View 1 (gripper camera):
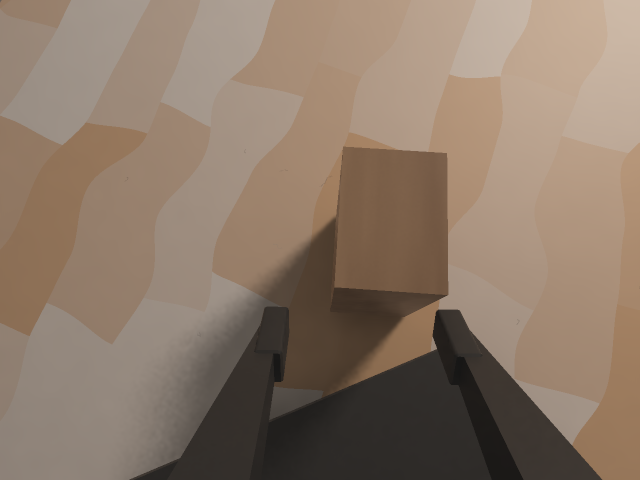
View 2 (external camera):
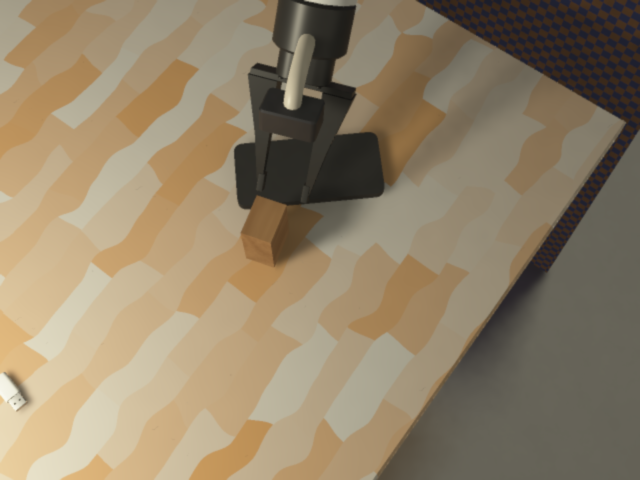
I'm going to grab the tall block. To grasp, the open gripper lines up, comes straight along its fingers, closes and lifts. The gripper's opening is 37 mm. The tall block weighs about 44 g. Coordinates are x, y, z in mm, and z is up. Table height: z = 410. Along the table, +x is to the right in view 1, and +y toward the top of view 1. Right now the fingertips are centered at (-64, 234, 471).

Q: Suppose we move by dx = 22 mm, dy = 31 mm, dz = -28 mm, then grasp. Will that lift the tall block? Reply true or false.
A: false
